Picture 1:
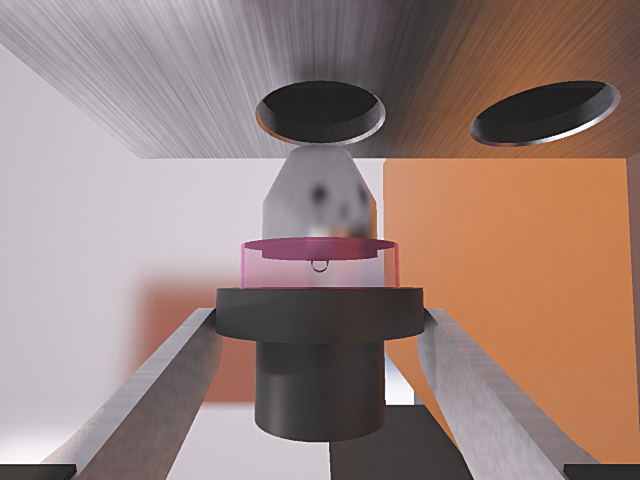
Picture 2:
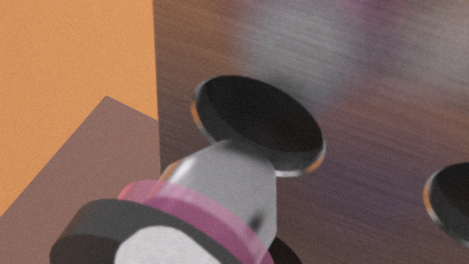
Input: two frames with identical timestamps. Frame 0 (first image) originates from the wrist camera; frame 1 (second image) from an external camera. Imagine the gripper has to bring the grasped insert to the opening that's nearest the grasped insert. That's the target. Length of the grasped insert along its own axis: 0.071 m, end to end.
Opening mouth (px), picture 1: (320, 119)
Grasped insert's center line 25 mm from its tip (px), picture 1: (319, 242)
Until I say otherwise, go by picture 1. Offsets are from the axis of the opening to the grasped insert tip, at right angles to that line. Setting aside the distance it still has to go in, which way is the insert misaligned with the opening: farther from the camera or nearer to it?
Nearer
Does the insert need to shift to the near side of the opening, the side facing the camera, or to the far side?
far
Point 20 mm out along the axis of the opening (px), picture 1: (320, 184)
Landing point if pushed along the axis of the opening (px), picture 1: (319, 116)
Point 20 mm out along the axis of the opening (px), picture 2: (226, 185)
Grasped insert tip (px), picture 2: (245, 163)
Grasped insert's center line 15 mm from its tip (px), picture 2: (217, 207)
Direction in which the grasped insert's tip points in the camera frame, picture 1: [0.00, -0.99, 0.12]
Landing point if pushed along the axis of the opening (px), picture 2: (263, 129)
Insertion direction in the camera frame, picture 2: [0.40, -0.72, 0.57]
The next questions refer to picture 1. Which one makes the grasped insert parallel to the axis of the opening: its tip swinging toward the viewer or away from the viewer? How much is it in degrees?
4° away
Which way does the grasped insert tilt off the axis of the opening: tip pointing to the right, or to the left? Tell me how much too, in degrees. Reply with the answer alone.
0°
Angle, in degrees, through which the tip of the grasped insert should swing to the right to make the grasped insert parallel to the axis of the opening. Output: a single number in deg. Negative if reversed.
0
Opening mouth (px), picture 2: (256, 127)
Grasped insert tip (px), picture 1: (319, 155)
